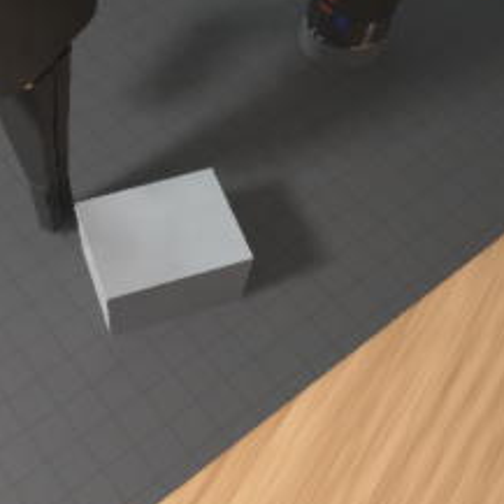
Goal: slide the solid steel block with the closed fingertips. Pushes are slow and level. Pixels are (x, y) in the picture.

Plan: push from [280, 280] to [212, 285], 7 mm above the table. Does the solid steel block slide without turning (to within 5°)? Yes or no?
No
